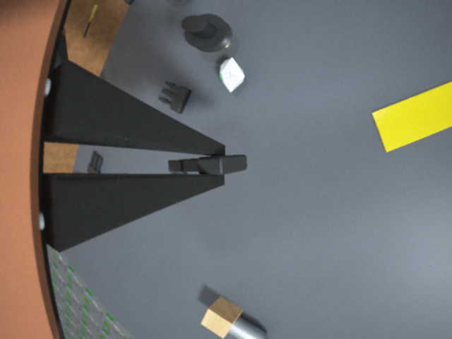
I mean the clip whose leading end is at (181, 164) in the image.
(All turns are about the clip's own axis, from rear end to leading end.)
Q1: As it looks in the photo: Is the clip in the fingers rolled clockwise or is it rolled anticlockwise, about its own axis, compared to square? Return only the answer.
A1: anticlockwise
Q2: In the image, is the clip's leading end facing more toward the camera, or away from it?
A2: away
